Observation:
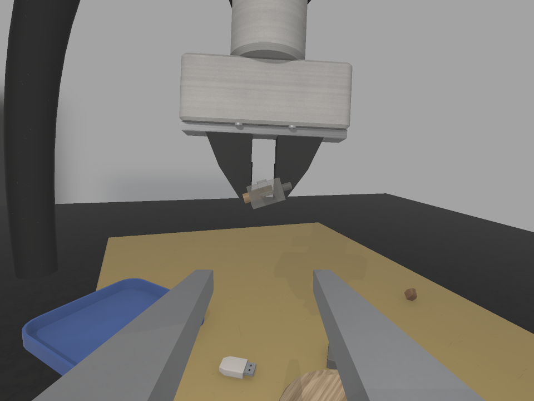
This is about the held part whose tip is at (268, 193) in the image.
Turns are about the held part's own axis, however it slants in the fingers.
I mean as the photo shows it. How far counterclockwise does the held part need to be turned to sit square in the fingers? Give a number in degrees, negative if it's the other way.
-18

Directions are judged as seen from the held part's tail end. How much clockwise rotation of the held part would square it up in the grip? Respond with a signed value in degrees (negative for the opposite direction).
-18

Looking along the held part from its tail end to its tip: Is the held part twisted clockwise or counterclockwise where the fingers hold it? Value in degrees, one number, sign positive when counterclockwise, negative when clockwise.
-18

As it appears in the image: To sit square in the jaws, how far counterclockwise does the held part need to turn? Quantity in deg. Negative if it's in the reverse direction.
-18
